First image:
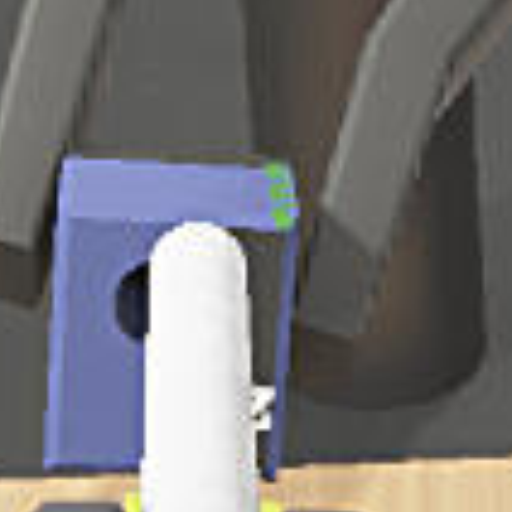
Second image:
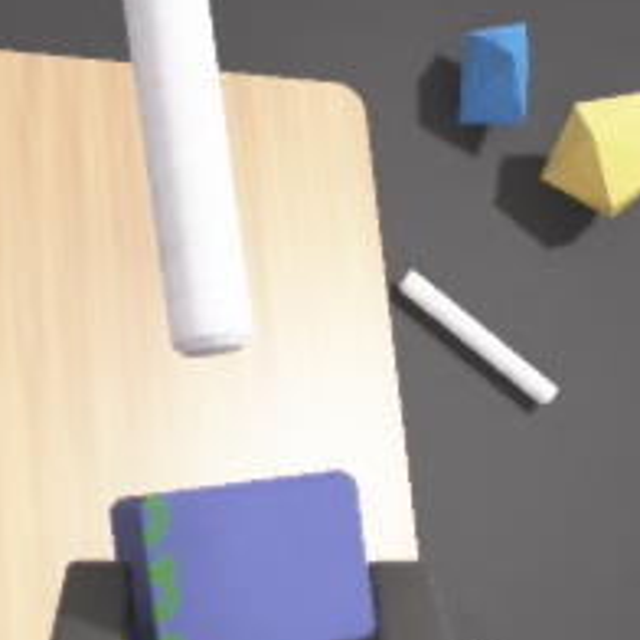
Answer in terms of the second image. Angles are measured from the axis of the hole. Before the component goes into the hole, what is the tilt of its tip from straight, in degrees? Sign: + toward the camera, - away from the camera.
+4°

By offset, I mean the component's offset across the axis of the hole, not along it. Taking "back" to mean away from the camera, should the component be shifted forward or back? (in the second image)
back

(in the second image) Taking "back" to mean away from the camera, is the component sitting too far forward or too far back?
too far forward

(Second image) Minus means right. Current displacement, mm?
1 mm
